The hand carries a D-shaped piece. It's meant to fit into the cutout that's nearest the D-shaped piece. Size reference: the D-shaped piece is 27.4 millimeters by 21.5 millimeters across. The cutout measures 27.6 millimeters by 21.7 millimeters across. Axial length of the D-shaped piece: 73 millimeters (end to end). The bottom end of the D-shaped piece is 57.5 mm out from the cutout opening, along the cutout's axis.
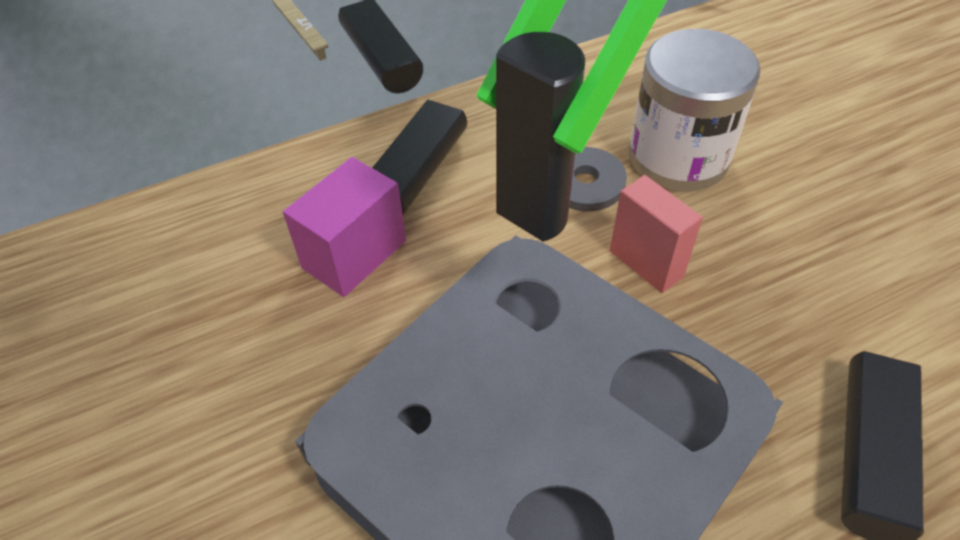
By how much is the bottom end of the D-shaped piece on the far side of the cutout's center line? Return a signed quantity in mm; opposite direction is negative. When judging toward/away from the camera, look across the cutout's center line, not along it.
0.1
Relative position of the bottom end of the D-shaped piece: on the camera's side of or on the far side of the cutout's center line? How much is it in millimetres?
far side, 0.1 mm
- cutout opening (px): (527, 304)
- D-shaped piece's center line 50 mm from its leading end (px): (537, 115)
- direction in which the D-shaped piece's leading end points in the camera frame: [0.02, 0.61, 0.79]
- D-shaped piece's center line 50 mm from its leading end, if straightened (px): (537, 115)
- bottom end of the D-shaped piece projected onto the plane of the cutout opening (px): (527, 304)
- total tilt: 0°
